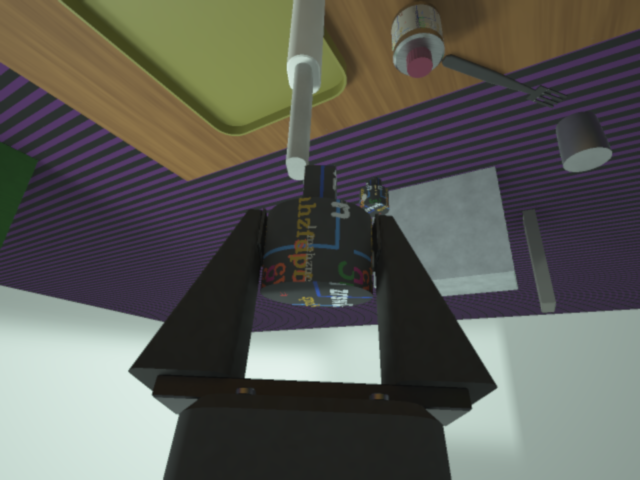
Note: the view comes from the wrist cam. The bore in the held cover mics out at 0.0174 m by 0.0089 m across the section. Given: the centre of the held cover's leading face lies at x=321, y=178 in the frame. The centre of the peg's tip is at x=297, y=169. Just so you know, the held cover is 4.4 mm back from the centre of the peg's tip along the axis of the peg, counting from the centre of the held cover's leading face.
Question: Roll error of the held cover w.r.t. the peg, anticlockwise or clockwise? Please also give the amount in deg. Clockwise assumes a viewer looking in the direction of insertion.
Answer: 0.2 degrees anticlockwise
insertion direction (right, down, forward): [0.04, -0.91, 0.40]
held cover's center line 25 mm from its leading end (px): x=319, y=231
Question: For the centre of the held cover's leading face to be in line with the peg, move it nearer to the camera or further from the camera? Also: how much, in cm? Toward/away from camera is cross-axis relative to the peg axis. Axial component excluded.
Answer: 0.09 cm further
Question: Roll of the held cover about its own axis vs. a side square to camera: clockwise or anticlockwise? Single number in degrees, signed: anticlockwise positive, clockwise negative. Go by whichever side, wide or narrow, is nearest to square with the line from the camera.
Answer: 4.6
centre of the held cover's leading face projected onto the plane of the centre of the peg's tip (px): x=322, y=169
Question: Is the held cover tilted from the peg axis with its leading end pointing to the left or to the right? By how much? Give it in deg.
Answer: 0.0 degrees
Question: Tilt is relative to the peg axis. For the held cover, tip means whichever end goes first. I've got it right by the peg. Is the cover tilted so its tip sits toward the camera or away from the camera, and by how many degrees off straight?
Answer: Tip toward the camera, 2.8°
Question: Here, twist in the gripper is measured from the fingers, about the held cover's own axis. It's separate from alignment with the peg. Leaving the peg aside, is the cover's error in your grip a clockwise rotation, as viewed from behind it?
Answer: No
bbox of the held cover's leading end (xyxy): [304, 164, 337, 190]
